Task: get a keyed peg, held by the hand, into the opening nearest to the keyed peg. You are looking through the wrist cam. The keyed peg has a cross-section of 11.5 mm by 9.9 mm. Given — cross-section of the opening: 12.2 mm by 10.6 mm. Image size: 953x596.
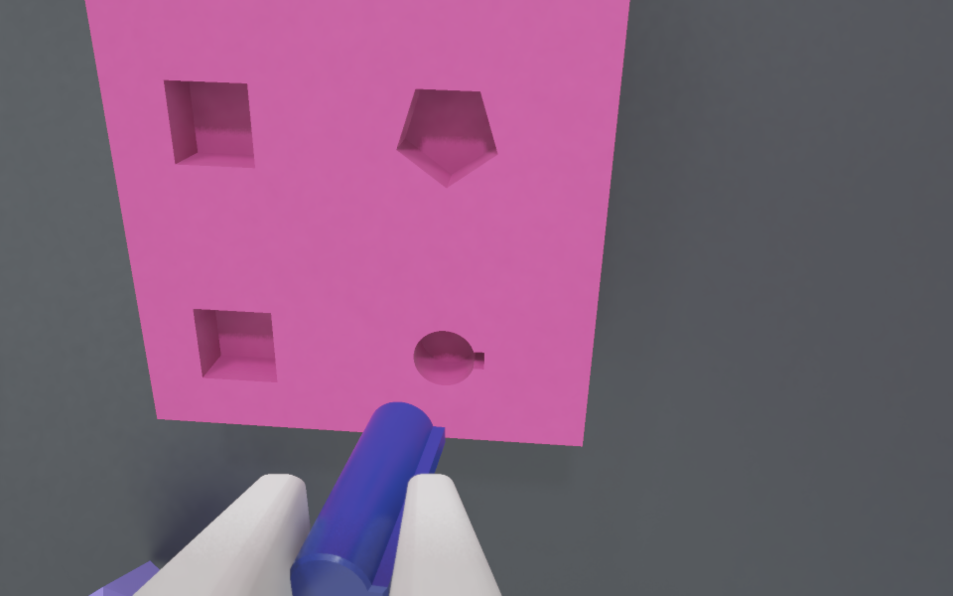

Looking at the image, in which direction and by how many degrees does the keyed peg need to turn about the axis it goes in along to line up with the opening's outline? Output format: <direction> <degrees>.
clockwise 1.7
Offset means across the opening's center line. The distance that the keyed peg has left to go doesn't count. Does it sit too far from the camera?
Yes.
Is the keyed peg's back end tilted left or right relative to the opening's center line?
Left
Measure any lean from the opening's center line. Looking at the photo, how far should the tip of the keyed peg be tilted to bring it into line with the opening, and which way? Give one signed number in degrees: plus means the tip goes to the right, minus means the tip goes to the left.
-5.2°
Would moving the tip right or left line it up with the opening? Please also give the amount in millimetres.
3.6 mm right
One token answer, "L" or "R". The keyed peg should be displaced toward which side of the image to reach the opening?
R
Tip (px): (402, 428)
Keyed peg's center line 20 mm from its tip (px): (362, 518)
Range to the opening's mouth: 12.6 cm
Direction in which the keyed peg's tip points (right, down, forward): [0.16, -0.39, 0.91]
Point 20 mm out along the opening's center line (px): (429, 423)
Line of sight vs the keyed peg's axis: 36.7 degrees
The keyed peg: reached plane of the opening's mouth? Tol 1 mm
No
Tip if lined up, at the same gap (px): (430, 420)
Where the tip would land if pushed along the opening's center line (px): (420, 366)
